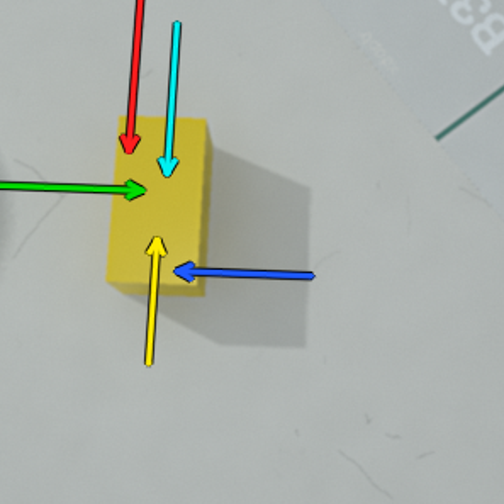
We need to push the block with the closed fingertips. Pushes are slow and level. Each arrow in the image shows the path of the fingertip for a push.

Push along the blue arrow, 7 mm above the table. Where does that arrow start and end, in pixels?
From (311, 276) to (177, 271)

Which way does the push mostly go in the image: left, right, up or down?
left

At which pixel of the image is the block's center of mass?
(163, 209)

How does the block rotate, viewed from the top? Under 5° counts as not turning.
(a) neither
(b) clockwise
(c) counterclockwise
b
